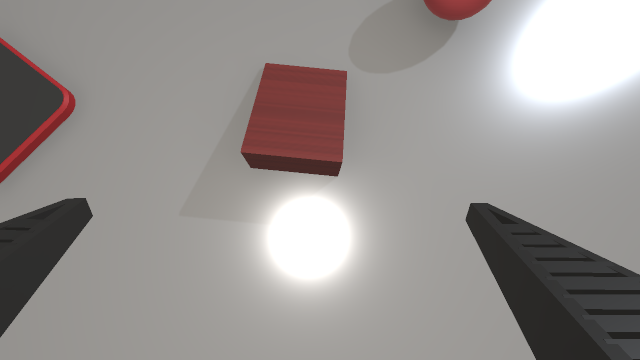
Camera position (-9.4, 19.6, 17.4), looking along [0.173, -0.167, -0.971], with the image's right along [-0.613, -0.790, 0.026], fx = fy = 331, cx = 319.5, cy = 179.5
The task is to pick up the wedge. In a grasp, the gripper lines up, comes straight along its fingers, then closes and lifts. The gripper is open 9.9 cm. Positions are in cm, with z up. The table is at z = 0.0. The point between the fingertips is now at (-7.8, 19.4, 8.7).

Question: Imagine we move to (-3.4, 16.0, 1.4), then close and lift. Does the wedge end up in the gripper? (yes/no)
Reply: yes

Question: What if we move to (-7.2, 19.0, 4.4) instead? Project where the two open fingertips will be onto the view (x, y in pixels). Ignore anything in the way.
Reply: (160, 206) and (412, 209)
